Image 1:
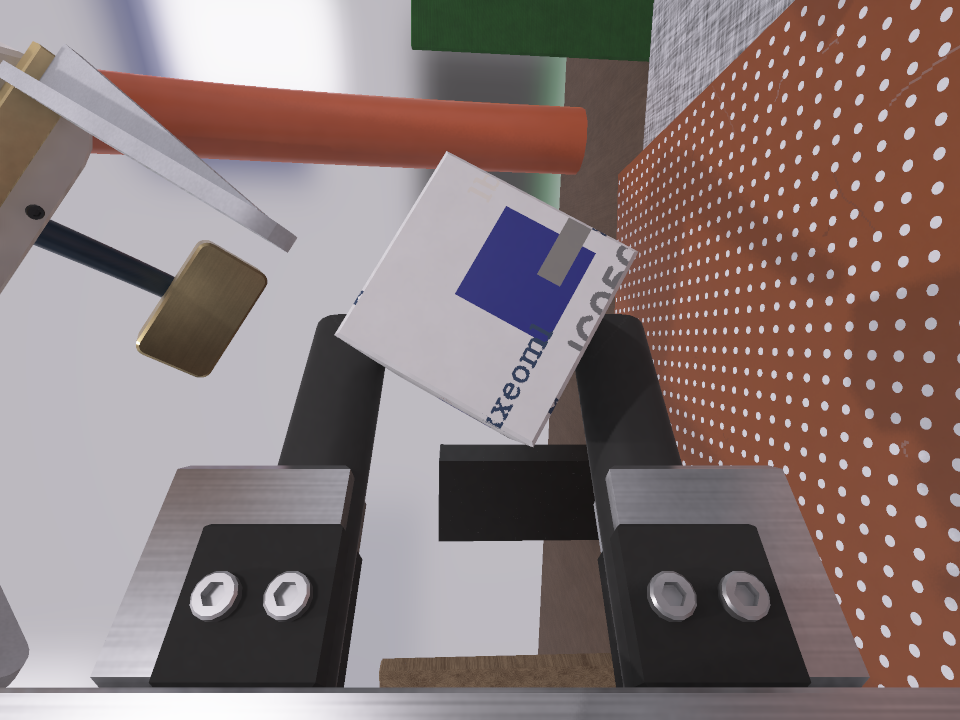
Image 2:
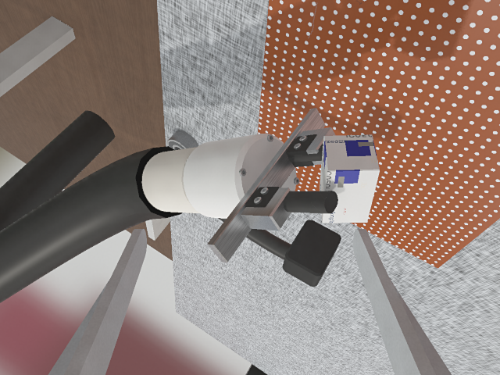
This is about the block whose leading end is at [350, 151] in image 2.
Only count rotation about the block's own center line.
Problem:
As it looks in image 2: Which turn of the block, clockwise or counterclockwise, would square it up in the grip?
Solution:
Clockwise

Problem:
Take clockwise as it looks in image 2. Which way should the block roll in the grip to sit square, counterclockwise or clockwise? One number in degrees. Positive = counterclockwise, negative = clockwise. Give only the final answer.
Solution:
-29
